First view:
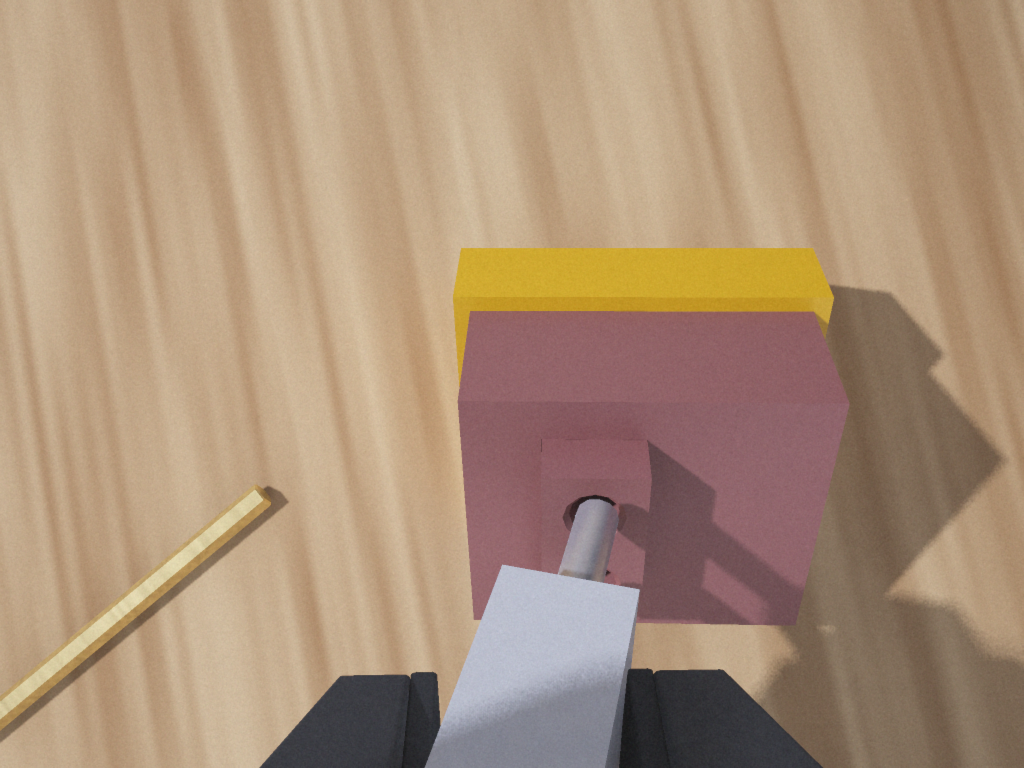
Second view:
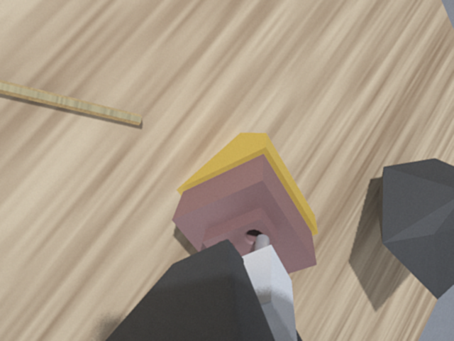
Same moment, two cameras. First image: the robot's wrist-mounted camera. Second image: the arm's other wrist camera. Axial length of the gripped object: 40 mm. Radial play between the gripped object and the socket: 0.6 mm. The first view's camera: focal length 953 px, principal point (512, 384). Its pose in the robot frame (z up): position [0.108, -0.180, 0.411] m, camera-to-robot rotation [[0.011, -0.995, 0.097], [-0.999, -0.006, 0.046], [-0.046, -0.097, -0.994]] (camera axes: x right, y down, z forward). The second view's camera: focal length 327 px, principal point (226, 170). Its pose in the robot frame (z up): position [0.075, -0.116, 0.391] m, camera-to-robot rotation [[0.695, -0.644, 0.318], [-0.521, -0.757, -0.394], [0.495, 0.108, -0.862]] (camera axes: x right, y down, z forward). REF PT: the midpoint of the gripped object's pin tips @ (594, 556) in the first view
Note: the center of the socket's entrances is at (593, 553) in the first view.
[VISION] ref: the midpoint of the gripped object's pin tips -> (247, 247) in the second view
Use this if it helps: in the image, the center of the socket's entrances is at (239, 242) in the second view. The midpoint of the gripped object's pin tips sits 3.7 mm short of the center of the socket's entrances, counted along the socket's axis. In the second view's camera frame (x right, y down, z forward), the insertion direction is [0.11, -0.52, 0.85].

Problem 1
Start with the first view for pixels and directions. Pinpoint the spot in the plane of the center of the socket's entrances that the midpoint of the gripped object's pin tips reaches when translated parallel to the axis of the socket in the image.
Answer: (593, 533)
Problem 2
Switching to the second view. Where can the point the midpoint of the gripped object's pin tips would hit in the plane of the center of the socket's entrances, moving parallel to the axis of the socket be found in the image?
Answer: (247, 239)
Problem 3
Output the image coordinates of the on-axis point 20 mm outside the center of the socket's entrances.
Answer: (234, 288)
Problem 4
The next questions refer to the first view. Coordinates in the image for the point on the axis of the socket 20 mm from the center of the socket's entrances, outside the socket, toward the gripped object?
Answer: (598, 698)
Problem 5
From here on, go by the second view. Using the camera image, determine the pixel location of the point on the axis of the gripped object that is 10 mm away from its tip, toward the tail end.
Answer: (244, 263)
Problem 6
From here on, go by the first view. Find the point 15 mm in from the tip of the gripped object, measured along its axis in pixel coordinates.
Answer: (569, 653)
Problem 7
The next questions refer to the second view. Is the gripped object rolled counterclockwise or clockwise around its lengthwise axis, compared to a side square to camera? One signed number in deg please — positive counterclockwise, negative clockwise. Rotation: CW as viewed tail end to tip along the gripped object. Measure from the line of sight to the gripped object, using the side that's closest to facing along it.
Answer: 34
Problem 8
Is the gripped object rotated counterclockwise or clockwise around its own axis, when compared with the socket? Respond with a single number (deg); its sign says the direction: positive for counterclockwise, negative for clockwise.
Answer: -1
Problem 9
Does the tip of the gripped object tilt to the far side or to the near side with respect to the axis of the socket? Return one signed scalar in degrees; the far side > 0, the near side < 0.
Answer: 13
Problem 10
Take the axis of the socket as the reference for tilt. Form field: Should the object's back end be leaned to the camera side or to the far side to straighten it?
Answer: The back end should be leaned 13° to the far side.
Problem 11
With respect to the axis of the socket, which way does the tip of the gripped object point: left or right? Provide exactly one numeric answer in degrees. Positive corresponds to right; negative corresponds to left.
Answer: 2
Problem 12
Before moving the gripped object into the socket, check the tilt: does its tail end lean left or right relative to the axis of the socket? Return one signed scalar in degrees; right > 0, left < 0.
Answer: -2
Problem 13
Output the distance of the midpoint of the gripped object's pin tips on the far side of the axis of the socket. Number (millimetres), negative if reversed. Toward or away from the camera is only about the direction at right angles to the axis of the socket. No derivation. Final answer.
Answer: -1.9
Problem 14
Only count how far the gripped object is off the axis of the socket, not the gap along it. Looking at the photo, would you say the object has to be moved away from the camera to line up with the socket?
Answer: Yes
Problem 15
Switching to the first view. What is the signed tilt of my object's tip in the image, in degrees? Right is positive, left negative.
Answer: 11°
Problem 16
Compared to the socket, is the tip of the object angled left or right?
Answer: Right.
